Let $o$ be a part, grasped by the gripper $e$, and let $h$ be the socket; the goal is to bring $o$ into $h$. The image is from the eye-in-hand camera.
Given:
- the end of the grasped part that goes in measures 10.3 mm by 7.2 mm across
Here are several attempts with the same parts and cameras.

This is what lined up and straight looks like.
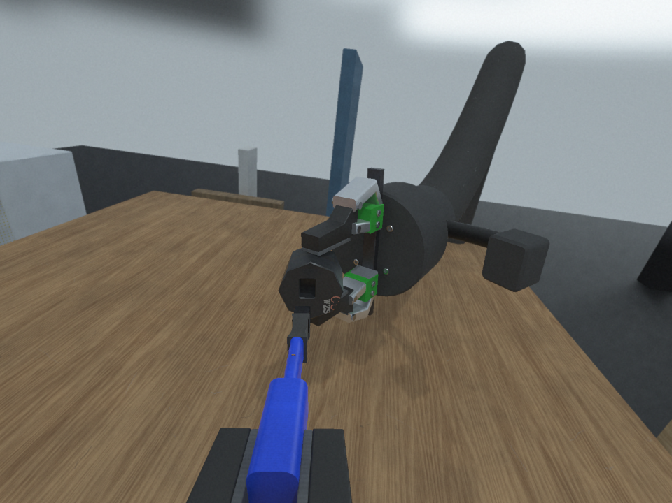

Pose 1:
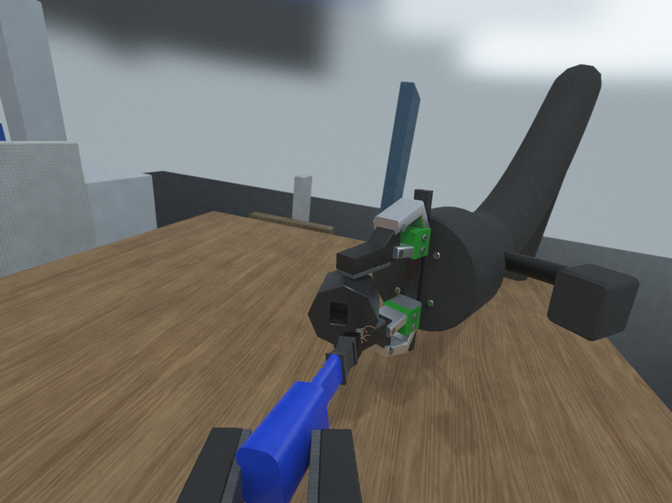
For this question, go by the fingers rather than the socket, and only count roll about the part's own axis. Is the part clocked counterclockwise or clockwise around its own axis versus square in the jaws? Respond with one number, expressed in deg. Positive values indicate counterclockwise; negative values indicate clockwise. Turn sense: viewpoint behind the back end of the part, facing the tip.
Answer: +7
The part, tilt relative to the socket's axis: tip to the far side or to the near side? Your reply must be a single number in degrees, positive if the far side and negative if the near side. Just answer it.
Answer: +4
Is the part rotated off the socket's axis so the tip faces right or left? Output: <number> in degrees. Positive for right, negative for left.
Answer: +12
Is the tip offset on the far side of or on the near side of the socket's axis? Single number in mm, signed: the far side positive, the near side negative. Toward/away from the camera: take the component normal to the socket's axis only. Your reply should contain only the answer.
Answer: +6.5
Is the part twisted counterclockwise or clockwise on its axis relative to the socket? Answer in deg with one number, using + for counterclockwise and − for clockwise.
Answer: +9
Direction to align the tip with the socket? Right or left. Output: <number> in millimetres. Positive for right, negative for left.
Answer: -10.6
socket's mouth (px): (338, 314)

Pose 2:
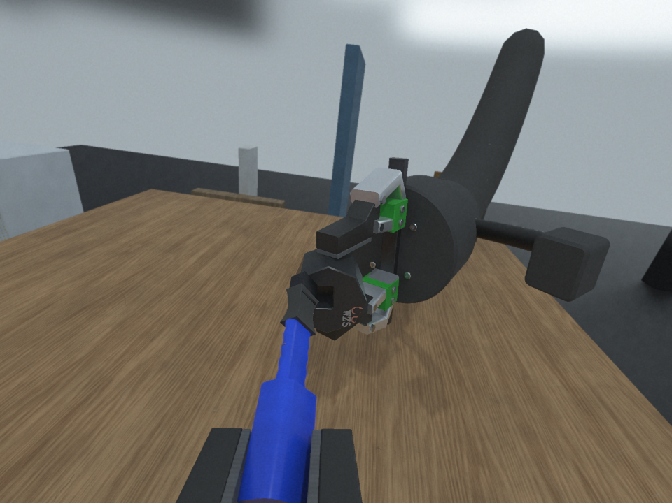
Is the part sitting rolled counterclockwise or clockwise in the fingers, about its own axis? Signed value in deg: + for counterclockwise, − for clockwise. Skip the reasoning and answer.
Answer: +31
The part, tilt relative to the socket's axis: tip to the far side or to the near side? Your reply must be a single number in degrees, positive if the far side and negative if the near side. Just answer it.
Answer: -19
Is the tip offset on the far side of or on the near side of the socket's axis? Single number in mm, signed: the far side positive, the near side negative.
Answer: -9.8
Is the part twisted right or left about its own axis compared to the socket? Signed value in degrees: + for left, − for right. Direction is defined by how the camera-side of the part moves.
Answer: +31
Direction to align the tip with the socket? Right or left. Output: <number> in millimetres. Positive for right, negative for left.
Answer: +9.4
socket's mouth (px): (323, 297)

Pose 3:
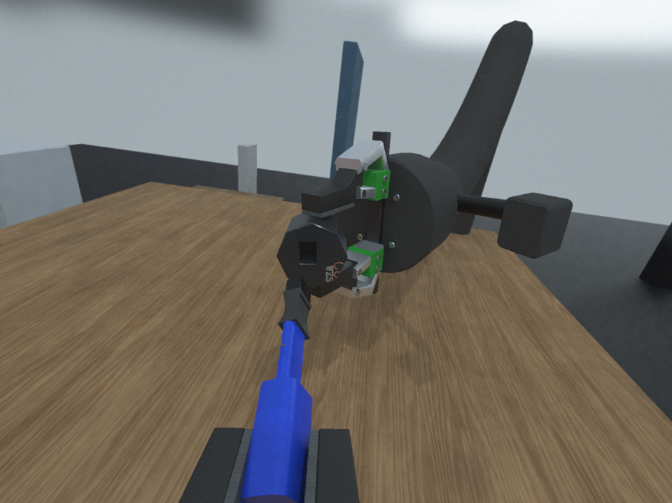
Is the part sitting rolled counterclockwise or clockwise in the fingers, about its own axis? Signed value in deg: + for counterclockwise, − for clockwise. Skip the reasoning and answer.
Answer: +21
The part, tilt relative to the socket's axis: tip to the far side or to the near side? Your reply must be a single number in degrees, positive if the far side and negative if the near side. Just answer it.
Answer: -16
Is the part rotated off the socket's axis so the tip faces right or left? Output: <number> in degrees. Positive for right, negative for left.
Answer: -4
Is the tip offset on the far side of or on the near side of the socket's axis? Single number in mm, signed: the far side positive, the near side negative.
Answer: +6.5
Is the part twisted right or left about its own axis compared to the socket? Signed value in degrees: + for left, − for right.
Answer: +21
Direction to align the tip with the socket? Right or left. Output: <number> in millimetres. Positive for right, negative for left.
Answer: +1.0
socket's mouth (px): (308, 253)

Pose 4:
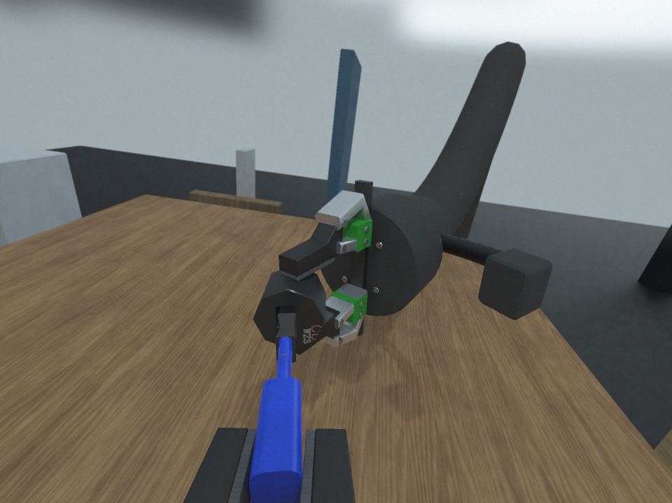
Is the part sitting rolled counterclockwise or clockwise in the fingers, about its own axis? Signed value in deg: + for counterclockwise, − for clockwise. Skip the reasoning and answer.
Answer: 0
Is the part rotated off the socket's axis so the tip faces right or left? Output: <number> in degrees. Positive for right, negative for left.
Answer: -6
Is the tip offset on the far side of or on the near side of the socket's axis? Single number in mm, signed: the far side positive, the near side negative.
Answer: -5.9
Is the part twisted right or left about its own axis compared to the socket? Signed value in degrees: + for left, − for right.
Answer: 0
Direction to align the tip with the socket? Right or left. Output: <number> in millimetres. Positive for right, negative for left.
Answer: -1.3
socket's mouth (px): (284, 317)

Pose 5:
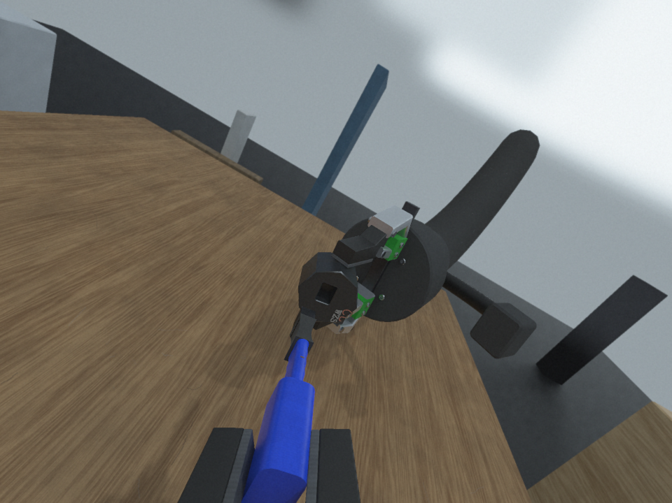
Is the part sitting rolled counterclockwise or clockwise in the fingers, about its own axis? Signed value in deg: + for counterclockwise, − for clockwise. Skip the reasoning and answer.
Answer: -24
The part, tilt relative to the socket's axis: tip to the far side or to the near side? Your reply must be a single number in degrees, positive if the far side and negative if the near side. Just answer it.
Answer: +1
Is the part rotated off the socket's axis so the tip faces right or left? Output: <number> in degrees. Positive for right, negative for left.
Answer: +1
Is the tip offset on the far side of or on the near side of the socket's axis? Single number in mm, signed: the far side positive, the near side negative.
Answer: -2.4
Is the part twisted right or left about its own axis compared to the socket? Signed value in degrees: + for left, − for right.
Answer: -2
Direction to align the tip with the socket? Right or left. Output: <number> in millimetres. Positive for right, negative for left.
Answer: +9.8
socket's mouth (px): (326, 294)

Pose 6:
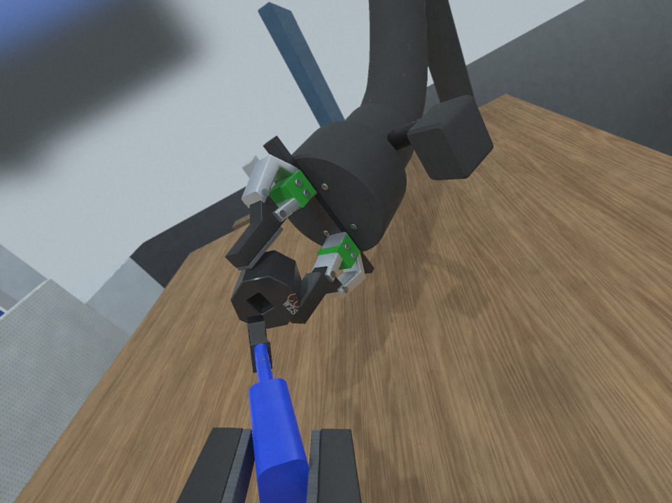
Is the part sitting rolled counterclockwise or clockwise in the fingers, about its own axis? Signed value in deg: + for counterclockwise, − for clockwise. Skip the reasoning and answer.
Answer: +2
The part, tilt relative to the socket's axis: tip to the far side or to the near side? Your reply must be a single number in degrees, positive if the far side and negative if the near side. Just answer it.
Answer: +13
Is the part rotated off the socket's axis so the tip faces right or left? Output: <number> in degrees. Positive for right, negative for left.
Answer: -12
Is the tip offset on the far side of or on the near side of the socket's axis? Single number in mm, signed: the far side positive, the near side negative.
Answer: -1.6
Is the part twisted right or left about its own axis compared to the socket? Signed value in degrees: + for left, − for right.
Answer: -35
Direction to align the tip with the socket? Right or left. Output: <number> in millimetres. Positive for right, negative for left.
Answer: -0.1
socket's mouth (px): (260, 304)

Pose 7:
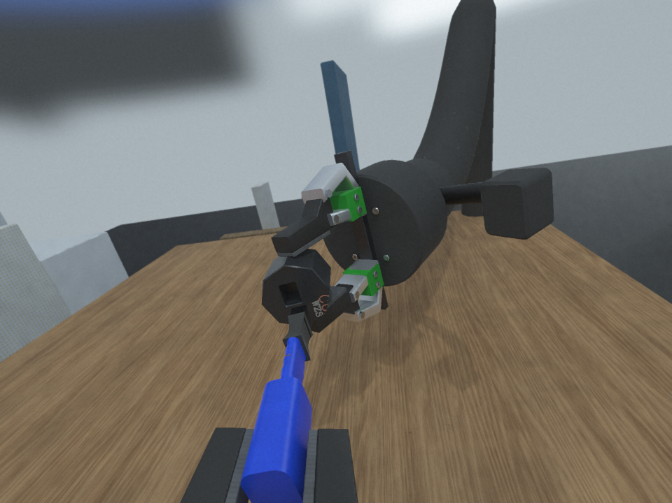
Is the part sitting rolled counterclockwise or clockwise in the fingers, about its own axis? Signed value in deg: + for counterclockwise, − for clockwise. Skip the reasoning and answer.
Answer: +17
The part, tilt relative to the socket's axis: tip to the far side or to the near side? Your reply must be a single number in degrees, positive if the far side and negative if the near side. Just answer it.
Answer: -2
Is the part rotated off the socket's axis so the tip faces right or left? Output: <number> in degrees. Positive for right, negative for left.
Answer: -2
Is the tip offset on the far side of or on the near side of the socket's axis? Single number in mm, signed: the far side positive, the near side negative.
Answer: +3.2
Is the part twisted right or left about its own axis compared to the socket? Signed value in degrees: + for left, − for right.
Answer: 0
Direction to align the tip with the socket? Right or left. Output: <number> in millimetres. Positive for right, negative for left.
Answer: -8.0
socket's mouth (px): (290, 294)
